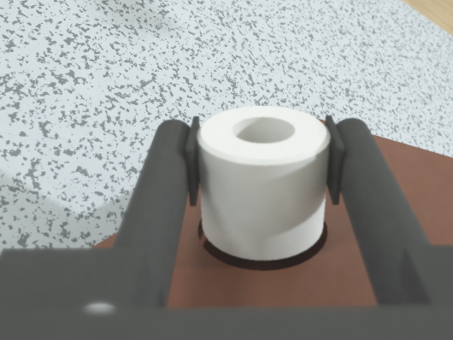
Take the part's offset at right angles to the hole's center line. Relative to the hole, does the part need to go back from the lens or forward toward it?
Back from the lens, 1.0 mm.
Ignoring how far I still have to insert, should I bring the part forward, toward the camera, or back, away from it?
I should bring it back.
